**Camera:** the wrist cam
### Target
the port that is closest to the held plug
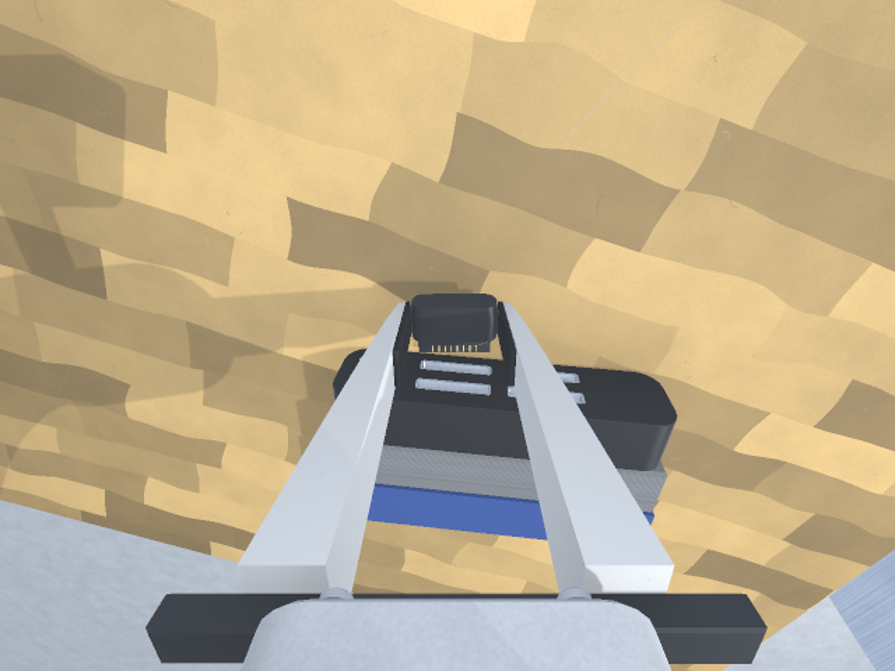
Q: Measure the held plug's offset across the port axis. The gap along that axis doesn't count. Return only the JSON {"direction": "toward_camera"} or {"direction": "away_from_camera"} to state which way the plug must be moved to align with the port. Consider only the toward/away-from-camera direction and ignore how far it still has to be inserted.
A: {"direction": "toward_camera"}

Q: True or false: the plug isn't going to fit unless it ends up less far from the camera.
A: True

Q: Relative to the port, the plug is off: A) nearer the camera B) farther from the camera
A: B

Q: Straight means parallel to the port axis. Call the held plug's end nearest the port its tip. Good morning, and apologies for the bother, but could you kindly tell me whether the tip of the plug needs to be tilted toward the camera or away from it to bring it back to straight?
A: Toward

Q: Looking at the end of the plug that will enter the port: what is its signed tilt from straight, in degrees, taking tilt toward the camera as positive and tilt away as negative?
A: -9°

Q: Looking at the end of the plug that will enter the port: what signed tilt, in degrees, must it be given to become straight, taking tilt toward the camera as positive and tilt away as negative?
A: 9°

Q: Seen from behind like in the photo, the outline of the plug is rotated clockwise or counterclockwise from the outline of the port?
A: counterclockwise

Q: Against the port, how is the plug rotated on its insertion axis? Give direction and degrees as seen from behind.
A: Anticlockwise 5°

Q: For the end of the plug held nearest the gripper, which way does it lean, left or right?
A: left
